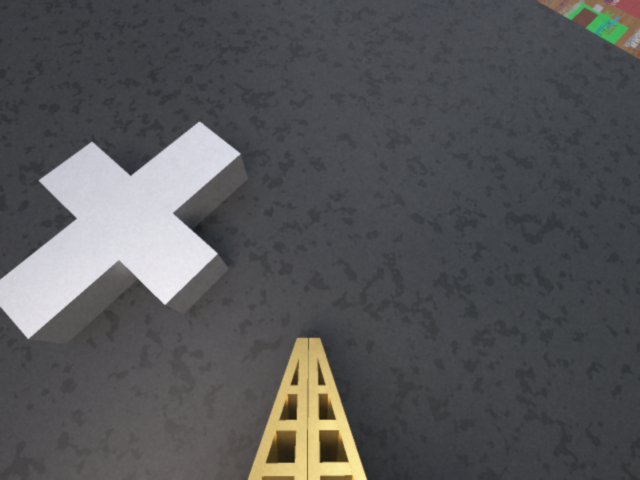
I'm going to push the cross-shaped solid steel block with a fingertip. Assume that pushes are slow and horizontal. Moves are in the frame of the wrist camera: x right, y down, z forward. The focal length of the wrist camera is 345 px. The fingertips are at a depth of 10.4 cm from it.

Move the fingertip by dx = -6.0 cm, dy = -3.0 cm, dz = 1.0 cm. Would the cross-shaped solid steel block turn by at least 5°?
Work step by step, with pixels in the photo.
The push goes from [308, 356] to [126, 254].
In the photo, it goes mostly left.
The center of mass is at [136, 226].
The push's line passes below the center of mass.
Pushing left, below the center of mass, turns it clockwise.
Answer: Yes.

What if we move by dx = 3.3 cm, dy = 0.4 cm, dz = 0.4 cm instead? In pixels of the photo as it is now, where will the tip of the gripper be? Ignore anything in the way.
[412, 366]

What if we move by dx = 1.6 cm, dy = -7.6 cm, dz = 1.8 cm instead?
[355, 124]

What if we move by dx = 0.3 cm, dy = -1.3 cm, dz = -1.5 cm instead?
[319, 325]
